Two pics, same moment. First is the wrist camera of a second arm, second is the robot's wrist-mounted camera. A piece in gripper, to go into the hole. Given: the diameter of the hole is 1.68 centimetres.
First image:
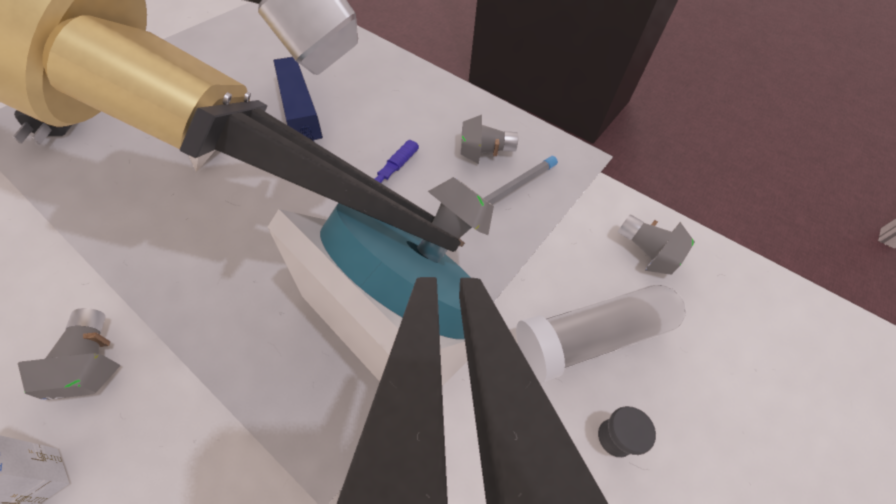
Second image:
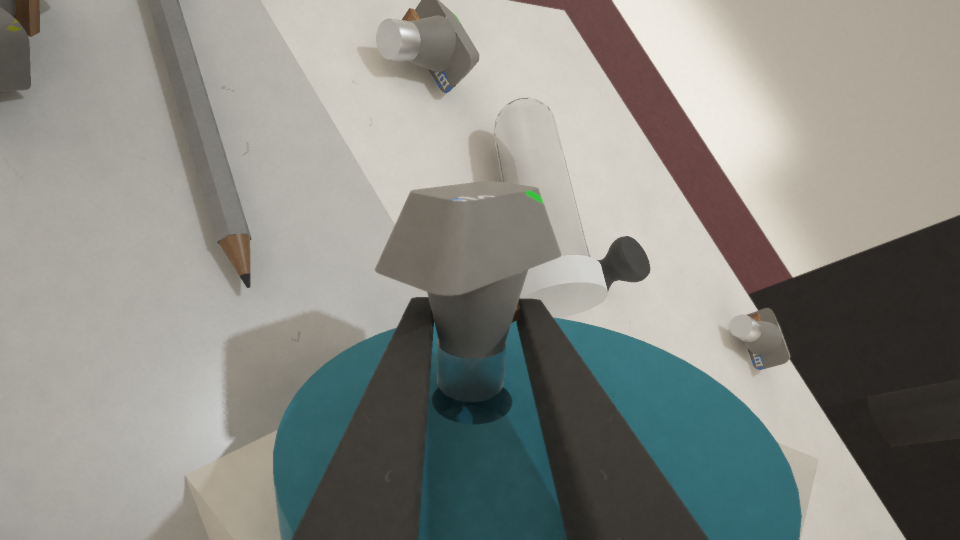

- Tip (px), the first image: [427, 255]
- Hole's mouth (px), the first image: [419, 250]
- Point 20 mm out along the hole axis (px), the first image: [440, 220]
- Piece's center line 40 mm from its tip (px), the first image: [470, 195]
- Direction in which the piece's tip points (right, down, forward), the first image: [-0.58, 0.79, 0.18]
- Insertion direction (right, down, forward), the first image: [-0.58, 0.79, 0.18]
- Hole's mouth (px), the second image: [472, 399]
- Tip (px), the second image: [470, 383]
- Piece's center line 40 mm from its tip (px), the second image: [477, 202]
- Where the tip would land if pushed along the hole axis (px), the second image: [470, 384]
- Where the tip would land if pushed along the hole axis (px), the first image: [427, 255]
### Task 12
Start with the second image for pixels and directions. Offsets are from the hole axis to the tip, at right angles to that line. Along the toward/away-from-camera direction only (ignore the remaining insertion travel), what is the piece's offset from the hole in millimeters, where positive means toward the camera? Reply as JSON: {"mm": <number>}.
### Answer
{"mm": -5.7}
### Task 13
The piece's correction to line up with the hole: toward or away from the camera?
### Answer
Toward
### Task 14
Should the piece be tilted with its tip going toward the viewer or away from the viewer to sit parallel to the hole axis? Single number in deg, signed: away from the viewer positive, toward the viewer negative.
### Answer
0
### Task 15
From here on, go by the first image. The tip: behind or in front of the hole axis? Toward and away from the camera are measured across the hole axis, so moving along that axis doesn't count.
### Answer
Behind
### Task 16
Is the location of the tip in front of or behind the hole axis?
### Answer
Behind
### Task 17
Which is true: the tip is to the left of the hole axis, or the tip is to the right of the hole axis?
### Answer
Right
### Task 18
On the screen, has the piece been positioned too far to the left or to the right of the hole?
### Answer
It has been positioned too far to the right.
